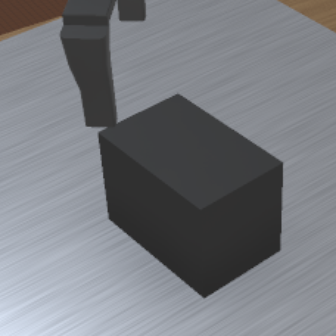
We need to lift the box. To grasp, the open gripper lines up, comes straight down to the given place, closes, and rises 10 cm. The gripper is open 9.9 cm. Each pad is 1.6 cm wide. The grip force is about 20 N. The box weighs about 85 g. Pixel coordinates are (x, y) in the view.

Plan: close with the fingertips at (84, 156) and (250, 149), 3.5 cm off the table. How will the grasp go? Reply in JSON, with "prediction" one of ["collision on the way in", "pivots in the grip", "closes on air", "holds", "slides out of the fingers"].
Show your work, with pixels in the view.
Way in: clear.
The fingers overlap it by 3.0 cm from their tips.
They meet a corner or a slope.
That's too steep for friction to hold.
Answer: {"prediction": "slides out of the fingers"}
